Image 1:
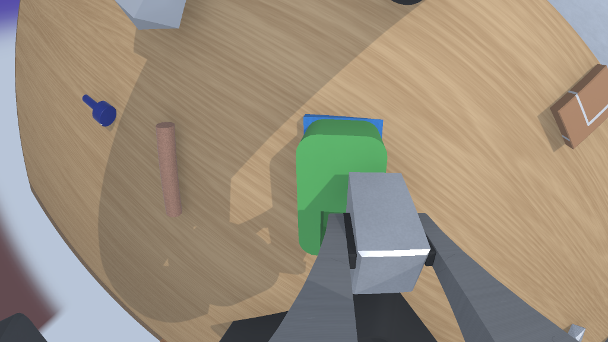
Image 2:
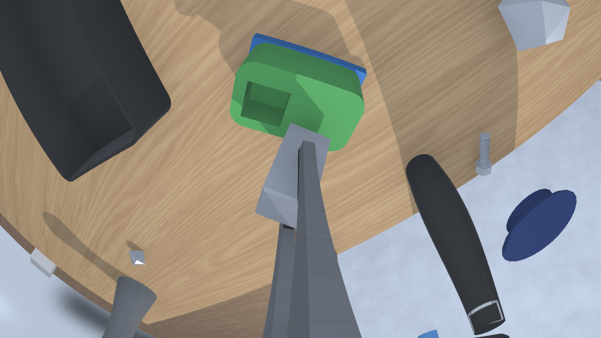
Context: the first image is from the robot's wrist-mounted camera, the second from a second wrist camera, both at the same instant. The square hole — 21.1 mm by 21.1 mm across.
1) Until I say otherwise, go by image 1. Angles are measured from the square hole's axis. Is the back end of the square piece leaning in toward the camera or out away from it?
away
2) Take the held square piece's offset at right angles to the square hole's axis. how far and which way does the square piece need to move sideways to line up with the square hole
14 mm left
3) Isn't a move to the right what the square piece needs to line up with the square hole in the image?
No
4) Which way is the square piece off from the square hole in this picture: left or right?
right
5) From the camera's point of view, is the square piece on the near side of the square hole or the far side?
The near side.
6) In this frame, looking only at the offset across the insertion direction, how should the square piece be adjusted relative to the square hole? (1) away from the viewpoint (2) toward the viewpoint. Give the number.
1
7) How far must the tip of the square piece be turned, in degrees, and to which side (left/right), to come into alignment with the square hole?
3 degrees, right
